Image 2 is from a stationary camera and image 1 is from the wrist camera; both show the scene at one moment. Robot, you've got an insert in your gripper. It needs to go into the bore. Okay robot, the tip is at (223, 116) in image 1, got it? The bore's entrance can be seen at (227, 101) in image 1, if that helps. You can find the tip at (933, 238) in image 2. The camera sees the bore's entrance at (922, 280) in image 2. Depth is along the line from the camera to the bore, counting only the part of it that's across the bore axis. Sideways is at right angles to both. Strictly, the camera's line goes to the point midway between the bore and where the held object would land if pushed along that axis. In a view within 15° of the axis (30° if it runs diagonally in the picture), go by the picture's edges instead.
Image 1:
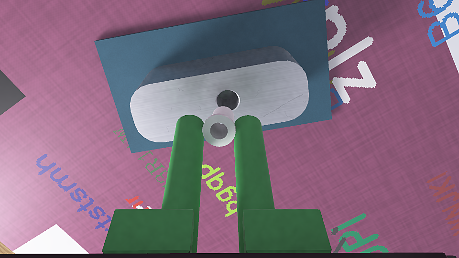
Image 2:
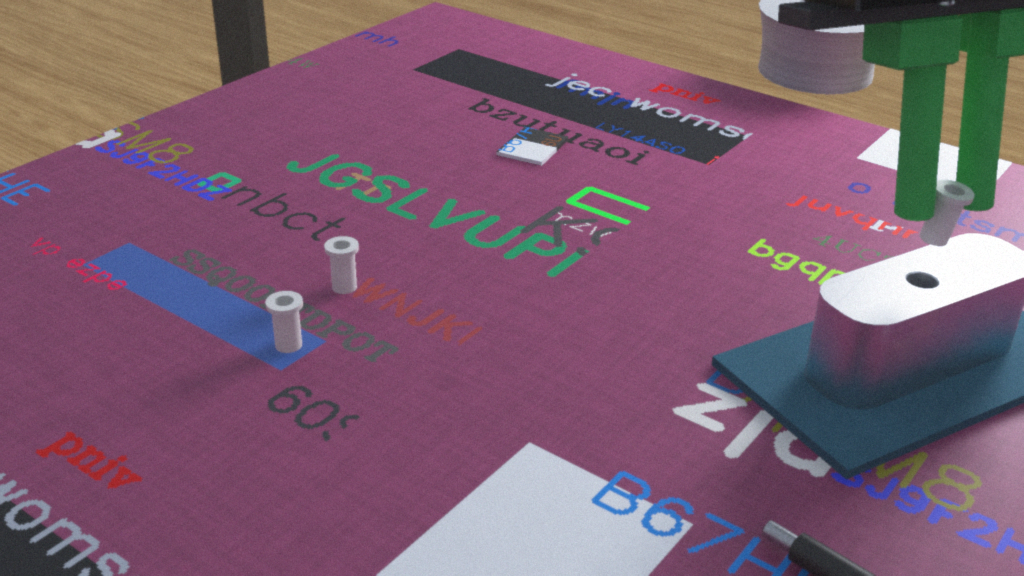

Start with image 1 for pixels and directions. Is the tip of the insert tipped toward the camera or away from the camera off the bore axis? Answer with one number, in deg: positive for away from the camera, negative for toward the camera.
6
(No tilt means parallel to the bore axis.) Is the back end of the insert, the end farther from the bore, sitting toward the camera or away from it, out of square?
Toward the camera
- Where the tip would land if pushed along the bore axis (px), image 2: (924, 275)
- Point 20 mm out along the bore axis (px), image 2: (935, 229)
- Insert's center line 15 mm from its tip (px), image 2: (949, 201)
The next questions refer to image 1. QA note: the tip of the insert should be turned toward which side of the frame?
Left
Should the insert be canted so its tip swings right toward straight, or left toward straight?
Left
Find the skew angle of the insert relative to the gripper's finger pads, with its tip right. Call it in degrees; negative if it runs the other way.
6
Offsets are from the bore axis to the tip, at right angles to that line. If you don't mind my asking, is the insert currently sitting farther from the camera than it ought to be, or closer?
farther
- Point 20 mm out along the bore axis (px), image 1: (228, 116)
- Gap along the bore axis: 14.8 mm
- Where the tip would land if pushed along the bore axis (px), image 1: (223, 105)
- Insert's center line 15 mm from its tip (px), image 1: (219, 127)
